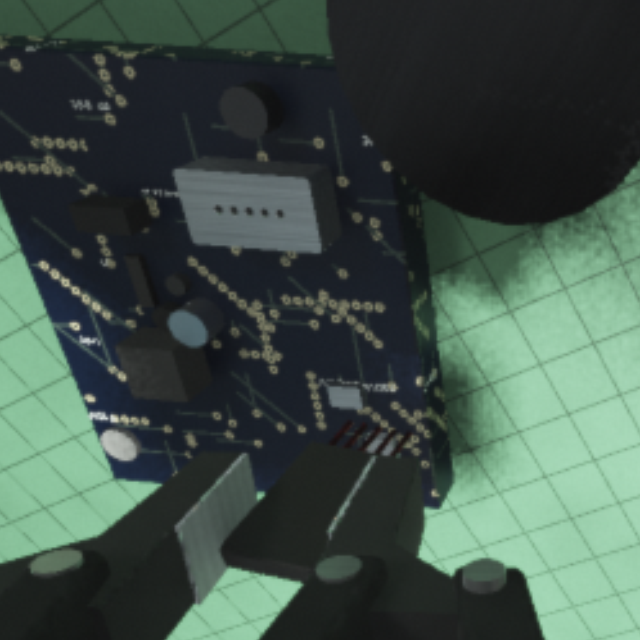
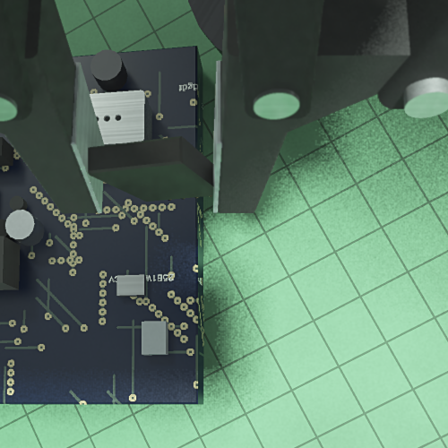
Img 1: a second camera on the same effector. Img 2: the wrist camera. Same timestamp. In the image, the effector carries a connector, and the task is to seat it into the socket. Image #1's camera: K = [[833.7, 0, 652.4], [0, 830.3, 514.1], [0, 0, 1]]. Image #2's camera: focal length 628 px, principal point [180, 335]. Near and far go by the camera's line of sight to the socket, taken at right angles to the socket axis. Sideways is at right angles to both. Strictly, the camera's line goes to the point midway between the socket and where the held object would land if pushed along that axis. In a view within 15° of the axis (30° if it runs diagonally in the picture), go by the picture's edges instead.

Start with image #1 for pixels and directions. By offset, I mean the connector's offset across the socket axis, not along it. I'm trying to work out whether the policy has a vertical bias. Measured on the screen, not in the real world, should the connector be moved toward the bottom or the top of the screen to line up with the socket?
Top

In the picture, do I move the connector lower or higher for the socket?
Move it higher in the picture.

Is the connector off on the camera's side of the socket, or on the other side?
the camera's side

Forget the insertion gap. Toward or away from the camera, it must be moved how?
Away from the camera

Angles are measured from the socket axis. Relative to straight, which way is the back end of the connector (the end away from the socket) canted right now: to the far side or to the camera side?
Far side

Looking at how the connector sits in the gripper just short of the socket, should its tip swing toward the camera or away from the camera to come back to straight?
Its tip should swing 12° away from the camera.
